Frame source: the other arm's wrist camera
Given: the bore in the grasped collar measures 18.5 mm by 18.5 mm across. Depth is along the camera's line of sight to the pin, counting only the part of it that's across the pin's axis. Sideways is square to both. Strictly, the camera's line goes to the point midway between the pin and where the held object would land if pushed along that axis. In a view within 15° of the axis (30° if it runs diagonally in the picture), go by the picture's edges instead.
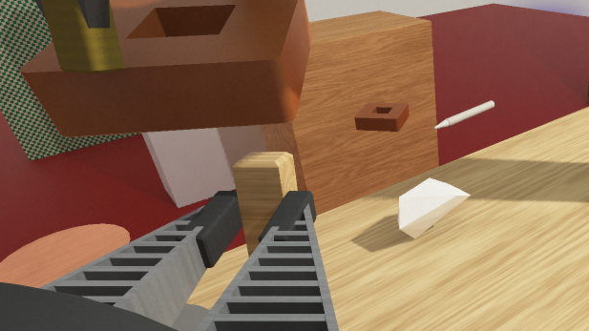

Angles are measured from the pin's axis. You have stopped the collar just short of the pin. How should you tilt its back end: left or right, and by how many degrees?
Right, 7.8°

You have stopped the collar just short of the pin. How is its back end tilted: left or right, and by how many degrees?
Left, 7.8°

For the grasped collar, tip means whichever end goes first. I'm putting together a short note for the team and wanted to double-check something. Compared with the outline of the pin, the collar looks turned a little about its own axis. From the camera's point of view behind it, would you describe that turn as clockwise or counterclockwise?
Counterclockwise

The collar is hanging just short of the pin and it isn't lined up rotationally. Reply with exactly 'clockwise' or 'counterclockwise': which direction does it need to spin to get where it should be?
clockwise

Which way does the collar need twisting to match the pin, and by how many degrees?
Clockwise, 7.6°

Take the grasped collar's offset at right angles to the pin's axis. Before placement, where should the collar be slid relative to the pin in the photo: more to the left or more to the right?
It should be slid more to the right.

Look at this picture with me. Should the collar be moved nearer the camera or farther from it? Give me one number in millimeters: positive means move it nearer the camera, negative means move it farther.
+4.9 mm

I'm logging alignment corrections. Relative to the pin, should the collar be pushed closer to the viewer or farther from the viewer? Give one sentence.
It should be pushed closer to the viewer.

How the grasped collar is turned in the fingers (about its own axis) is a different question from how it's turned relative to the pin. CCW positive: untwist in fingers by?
-17.6°

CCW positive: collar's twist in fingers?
+17.6°

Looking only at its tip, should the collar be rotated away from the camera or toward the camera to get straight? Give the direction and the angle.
Toward the camera, 18.0°
